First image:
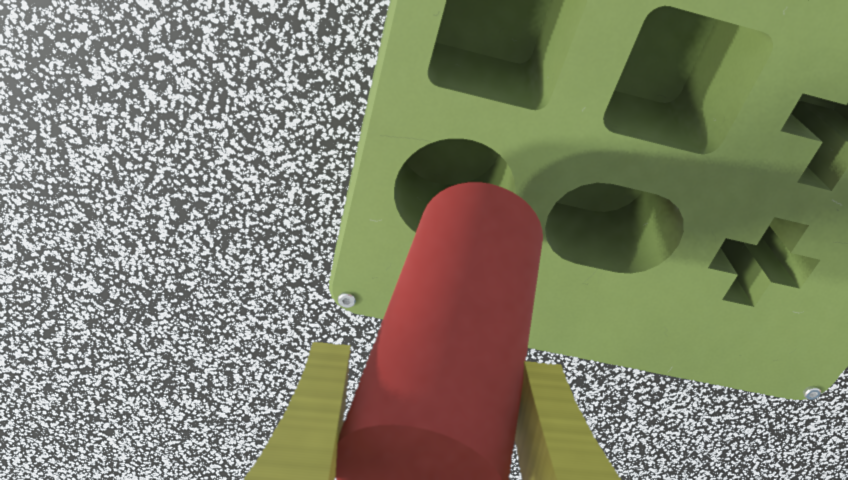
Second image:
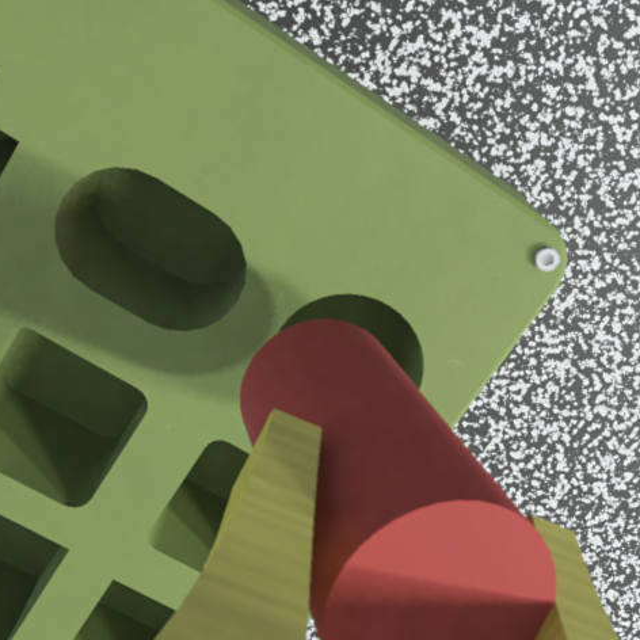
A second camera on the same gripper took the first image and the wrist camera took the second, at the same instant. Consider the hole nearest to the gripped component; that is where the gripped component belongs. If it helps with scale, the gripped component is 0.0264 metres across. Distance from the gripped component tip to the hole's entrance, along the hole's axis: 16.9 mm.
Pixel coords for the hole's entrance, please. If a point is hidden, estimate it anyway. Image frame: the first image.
[454, 193]
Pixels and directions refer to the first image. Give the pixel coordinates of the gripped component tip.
[481, 234]
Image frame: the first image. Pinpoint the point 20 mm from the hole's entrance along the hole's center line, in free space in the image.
[457, 240]
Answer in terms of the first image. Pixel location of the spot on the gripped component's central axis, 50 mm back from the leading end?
[432, 421]
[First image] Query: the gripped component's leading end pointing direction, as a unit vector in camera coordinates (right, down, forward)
[0.22, -0.61, 0.77]
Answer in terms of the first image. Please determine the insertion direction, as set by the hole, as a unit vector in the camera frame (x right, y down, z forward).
[0.00, -0.56, 0.83]
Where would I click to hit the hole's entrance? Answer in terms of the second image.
[346, 367]
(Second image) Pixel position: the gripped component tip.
[319, 394]
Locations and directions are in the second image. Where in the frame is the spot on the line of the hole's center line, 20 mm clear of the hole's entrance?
[348, 412]
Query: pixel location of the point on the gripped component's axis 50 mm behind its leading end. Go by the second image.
[411, 555]
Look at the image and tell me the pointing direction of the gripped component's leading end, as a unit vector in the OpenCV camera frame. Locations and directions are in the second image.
[-0.29, -0.31, 0.91]
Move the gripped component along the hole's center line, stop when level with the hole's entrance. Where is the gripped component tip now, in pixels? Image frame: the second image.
[320, 358]
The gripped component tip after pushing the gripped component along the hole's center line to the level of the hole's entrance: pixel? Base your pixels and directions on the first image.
[476, 195]
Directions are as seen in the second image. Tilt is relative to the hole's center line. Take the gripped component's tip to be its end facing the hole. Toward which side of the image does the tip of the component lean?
Left
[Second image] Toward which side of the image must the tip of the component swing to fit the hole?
Right
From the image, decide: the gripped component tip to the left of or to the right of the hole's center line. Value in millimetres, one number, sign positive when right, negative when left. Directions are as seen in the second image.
-4.8
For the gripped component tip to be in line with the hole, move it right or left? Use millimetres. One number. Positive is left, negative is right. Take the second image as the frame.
-4.8
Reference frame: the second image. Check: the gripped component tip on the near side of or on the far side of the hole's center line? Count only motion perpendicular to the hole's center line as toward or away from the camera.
Near side
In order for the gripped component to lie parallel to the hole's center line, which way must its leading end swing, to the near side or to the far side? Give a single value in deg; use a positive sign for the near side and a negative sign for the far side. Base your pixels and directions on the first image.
-3
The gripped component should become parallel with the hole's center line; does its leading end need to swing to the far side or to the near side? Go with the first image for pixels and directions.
Far side
